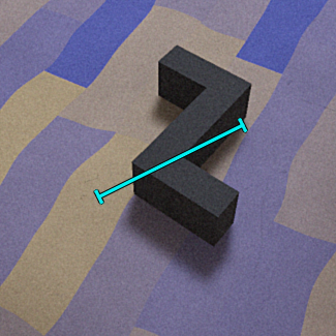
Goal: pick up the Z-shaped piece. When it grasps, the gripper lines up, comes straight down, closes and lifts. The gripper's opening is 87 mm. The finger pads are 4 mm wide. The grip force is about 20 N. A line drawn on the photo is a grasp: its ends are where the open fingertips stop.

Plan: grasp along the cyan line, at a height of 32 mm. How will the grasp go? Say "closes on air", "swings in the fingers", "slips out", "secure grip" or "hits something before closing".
closes on air
